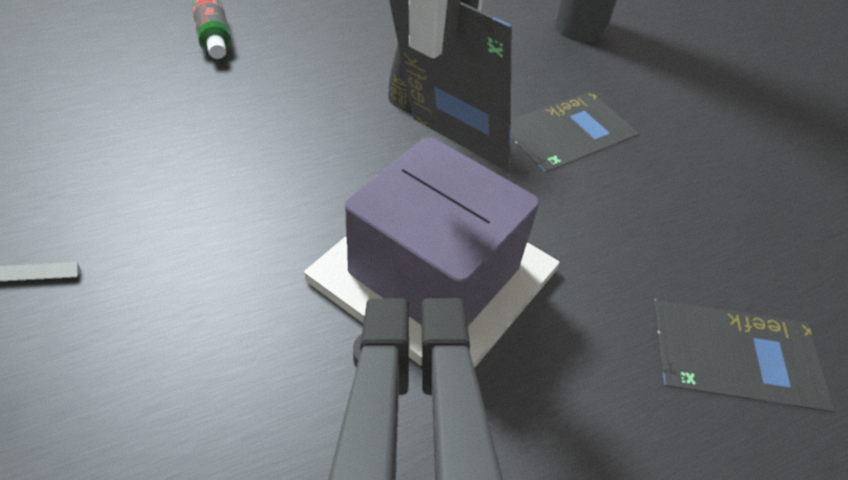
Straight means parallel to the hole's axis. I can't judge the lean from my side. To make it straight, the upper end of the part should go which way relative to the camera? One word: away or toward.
away
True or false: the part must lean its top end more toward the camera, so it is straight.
False
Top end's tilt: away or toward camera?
toward
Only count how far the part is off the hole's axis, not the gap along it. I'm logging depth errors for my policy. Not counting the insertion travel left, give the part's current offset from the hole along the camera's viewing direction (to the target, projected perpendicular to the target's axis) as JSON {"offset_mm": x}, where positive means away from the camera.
{"offset_mm": -2.5}
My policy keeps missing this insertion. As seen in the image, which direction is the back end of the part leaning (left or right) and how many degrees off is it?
Left, 9 degrees
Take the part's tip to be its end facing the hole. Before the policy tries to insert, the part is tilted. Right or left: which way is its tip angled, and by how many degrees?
Right, 9 degrees
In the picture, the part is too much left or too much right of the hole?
Too much right
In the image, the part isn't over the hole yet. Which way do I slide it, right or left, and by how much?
Left, 3.9 mm
